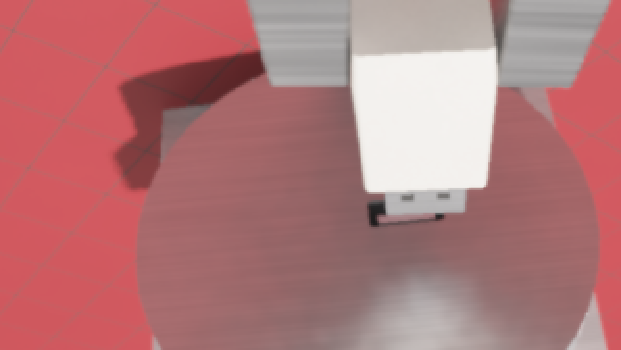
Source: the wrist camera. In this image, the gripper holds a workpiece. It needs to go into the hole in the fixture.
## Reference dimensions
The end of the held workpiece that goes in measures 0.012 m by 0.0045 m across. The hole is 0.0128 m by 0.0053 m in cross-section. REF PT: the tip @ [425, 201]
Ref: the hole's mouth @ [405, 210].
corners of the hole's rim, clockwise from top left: [366, 201], [441, 193], [445, 220], [369, 227]
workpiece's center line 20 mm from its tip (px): [424, 132]
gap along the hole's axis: 13 mm
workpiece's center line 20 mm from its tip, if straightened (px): [425, 120]
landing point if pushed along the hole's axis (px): [424, 244]

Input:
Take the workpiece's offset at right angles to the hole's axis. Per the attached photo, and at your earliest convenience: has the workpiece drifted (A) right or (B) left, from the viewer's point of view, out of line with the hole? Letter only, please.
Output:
A

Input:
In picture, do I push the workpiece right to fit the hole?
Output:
No

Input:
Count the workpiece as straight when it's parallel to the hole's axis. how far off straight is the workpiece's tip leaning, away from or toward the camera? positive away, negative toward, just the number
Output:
+5.3°

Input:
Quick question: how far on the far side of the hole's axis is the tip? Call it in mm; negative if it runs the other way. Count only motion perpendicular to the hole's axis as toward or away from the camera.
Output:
-7

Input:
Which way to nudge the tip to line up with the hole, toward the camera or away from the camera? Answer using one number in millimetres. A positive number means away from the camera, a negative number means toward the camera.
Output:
7
